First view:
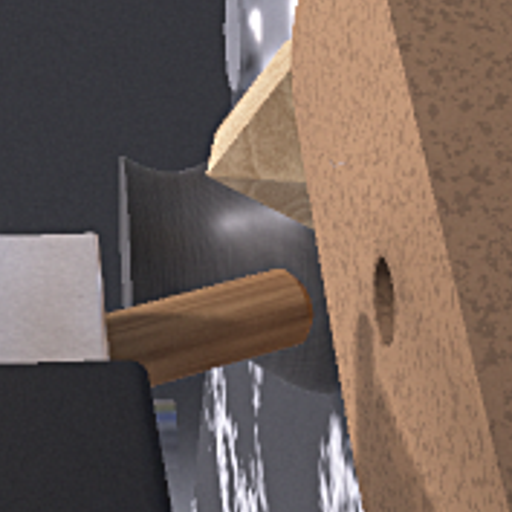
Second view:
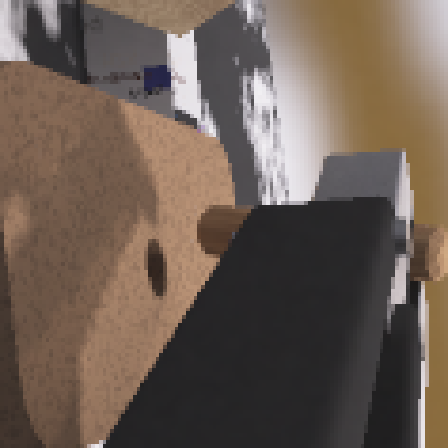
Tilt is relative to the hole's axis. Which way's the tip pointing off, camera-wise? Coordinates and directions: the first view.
Away from the camera.
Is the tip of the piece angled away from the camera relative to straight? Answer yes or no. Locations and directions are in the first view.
yes
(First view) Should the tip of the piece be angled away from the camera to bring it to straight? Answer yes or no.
no
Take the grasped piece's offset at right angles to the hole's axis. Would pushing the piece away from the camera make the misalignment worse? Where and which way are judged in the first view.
Yes
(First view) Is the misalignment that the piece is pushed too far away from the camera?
Yes
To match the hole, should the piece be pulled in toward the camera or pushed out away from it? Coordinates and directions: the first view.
Pulled in
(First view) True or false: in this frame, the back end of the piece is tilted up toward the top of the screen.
False
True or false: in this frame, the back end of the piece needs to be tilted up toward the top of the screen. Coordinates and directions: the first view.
True
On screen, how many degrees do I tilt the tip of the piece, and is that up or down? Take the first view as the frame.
12°, down
